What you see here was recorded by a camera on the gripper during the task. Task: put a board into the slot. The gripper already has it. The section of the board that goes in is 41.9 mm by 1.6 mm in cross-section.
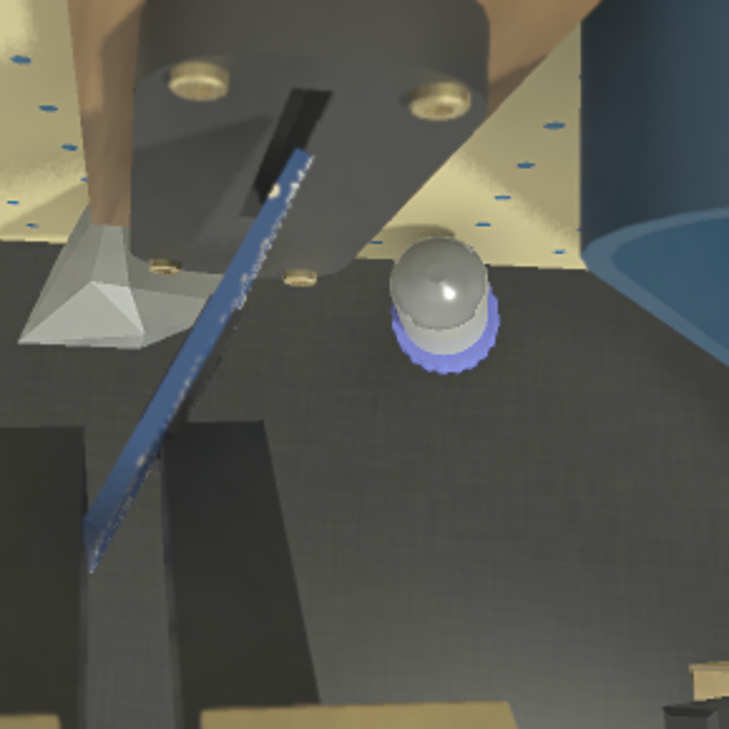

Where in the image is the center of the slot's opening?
[277, 167]
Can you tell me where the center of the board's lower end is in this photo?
[265, 239]
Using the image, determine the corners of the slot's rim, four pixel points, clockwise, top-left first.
[293, 88], [334, 92], [267, 220], [239, 218]
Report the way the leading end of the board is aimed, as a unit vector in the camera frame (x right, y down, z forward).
[0.49, -0.82, 0.30]
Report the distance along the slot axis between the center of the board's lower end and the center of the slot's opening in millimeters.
8 mm
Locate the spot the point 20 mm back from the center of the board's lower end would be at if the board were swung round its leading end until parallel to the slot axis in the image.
[253, 435]
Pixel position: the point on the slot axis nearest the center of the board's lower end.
[273, 240]
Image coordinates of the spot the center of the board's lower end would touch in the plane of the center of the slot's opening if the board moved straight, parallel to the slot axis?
[270, 165]
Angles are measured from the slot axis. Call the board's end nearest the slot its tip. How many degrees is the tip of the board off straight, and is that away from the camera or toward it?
11°, away from the camera
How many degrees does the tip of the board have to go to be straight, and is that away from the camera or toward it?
11°, toward the camera
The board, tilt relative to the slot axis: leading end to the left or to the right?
Right
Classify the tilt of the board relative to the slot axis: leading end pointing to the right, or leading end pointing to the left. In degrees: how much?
24° right
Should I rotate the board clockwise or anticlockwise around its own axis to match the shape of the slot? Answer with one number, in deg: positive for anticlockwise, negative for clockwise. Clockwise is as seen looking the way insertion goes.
0
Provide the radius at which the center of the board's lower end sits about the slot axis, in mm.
1
